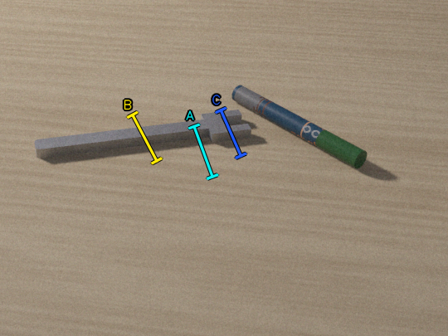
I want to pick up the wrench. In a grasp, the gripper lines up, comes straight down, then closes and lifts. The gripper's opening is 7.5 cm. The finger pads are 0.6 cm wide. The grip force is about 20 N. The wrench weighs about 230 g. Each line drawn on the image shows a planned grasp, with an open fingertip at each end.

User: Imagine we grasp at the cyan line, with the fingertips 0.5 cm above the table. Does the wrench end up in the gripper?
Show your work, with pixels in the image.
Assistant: Open fingertips: (194, 126) and (212, 176)
Way in: a finger hits the wrench at (189, 122).
Answer: No
